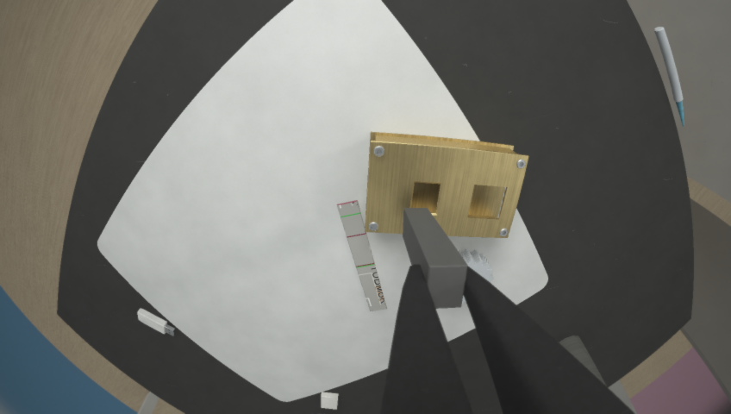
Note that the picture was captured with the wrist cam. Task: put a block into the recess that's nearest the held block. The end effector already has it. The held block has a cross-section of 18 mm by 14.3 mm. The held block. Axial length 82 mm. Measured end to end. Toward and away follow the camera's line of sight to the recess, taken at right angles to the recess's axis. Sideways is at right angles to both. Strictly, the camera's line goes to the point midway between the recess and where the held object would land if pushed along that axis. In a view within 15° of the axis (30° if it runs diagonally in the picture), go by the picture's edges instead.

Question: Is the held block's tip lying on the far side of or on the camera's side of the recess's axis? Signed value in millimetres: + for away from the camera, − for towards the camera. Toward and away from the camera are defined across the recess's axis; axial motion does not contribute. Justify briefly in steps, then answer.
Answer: Tip at [414, 222], recess at [425, 198]
Gap along the axis ≈ 11.9 mm
Pushed straight in, it lands at [412, 213]
Its miss has a component of 9.8 px away from the camera
Scale that way ≈ 1.4 px/mm
Offset = 9.8 / 1.4 = 7.0 mm
Answer: 7.0
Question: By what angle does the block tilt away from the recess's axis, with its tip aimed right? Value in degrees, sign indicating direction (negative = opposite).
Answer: -5
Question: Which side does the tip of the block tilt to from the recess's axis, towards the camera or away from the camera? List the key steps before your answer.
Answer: If it were straight, the block would be seen about 30° from end-on
It's seen about 19° from end-on
Its back end leans 30 - 19 = 11° towards the camera, so its tip points away from the camera
Answer: Away
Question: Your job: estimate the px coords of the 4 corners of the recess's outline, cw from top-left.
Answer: [414, 182], [440, 184], [436, 213], [410, 212]
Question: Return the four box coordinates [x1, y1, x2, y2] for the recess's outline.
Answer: [410, 182, 440, 213]
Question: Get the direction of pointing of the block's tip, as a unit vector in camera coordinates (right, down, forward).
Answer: [0.02, -0.24, 0.97]
